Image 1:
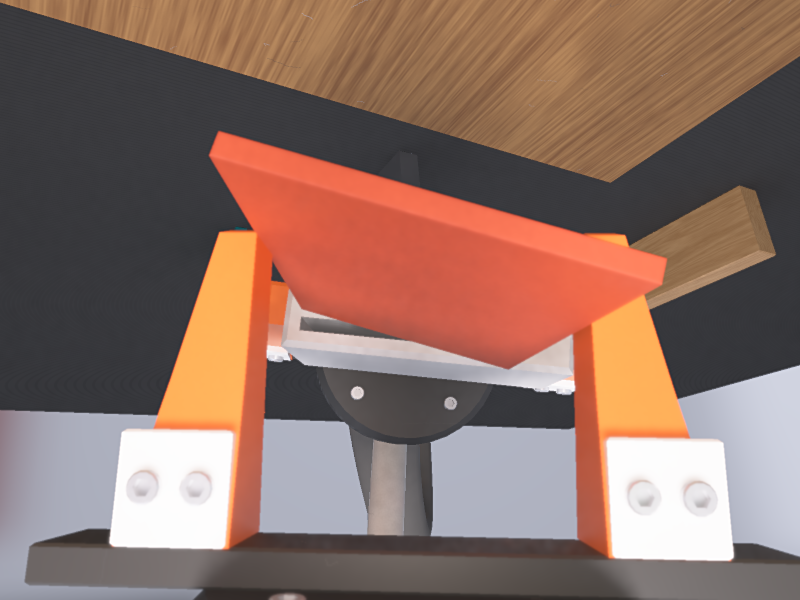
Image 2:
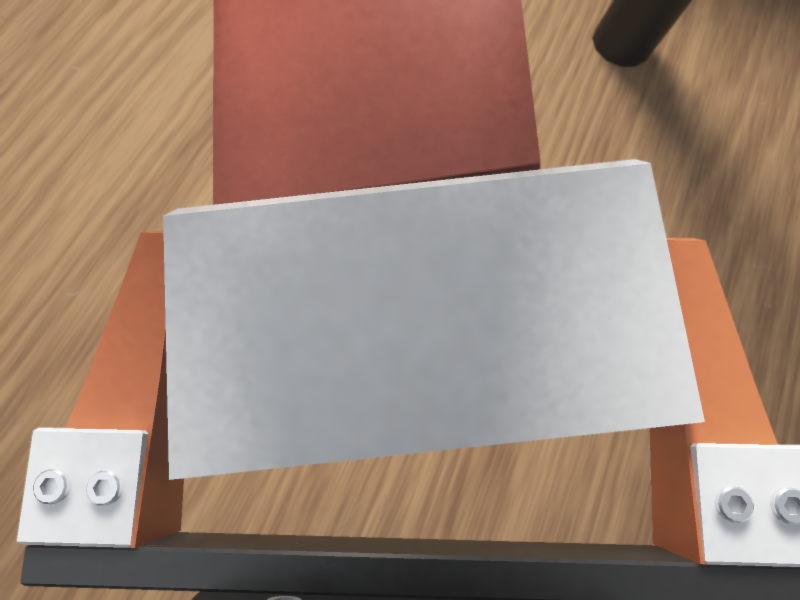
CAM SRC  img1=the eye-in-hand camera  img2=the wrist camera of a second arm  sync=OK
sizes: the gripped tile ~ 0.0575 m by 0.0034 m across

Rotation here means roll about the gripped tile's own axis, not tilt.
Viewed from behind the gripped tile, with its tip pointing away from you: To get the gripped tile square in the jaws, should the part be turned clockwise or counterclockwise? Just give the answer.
Counterclockwise

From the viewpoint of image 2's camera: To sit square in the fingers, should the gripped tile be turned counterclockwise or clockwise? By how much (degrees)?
15° clockwise

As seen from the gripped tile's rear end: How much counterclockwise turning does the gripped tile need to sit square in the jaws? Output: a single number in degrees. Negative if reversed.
15

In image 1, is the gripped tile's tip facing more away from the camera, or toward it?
Away

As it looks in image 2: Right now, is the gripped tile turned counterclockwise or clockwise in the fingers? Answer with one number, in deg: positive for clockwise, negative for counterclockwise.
-15
